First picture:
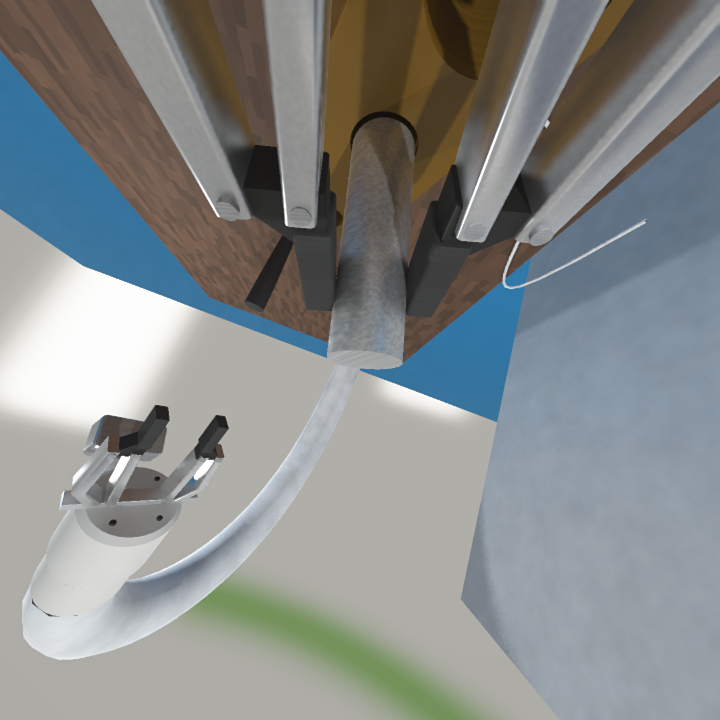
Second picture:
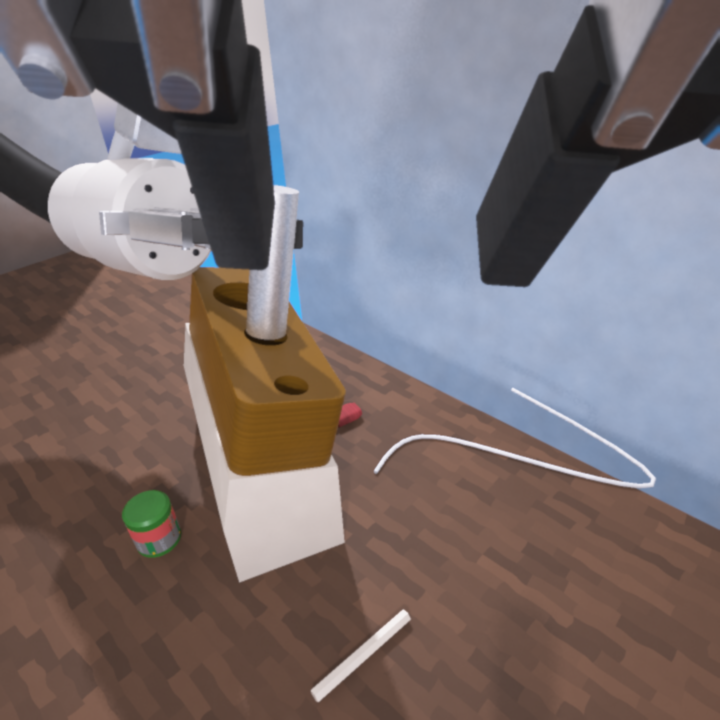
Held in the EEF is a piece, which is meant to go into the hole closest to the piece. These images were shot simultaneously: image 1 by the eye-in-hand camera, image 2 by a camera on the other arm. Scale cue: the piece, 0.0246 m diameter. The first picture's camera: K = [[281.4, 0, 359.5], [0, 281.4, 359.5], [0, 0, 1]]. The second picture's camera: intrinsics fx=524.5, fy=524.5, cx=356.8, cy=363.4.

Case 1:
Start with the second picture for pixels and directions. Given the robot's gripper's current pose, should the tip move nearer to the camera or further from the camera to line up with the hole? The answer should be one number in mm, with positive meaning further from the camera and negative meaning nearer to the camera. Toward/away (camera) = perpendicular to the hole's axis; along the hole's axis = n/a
0
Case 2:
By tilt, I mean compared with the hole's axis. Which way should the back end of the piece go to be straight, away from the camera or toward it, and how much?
Toward the camera, 4 degrees.
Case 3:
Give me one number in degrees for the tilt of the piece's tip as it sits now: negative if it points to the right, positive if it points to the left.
-3°
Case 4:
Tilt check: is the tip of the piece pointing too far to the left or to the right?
right
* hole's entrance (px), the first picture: (383, 146)
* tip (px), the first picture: (383, 150)
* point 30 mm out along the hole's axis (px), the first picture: (376, 214)
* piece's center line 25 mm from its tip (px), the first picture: (378, 203)
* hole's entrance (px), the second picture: (265, 334)
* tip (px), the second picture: (266, 331)
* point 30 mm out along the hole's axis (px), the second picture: (271, 290)
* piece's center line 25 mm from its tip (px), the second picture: (268, 293)
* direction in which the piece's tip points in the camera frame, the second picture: [-0.14, 0.89, 0.44]
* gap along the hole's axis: 2 mm
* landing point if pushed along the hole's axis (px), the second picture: (265, 334)
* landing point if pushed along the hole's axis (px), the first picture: (383, 145)
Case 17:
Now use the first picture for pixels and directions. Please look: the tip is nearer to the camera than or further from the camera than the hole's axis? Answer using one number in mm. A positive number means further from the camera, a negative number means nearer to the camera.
0
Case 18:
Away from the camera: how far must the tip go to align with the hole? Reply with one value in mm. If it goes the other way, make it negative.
0
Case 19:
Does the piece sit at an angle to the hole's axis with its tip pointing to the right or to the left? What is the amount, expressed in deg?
1 degree left
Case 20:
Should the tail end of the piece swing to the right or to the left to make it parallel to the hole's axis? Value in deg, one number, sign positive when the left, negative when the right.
1
